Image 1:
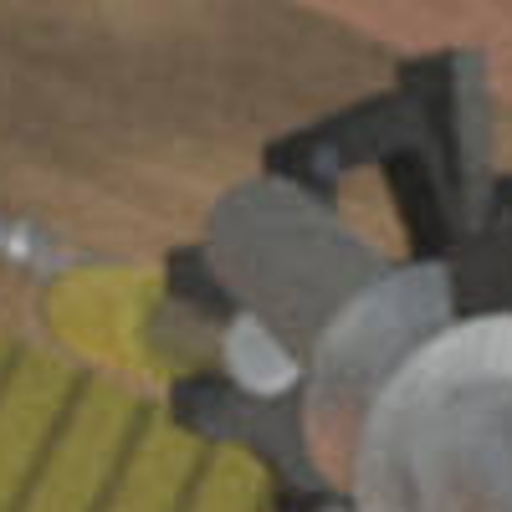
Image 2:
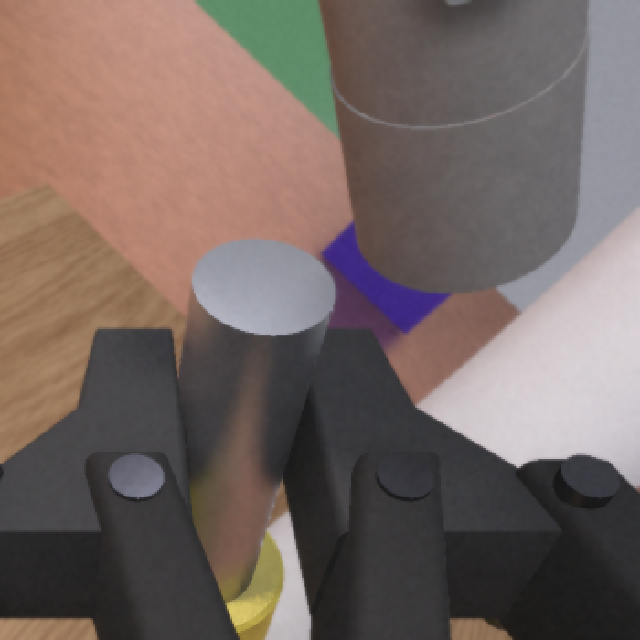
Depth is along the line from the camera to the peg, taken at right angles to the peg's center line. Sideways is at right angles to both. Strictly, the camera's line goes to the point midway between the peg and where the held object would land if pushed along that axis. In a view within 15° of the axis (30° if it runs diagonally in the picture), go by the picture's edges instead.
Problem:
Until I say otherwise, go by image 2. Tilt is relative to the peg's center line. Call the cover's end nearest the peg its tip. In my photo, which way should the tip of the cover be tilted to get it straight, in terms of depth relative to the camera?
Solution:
Toward the camera
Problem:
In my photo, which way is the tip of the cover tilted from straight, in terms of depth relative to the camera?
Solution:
Away from the camera
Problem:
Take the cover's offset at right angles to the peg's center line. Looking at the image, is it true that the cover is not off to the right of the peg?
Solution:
No
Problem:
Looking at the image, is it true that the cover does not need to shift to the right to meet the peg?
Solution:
Yes
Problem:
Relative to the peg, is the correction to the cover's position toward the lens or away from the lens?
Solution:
Toward the lens
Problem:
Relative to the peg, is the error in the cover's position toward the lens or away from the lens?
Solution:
Away from the lens
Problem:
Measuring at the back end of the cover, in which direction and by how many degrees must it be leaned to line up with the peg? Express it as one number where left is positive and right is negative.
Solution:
-18°
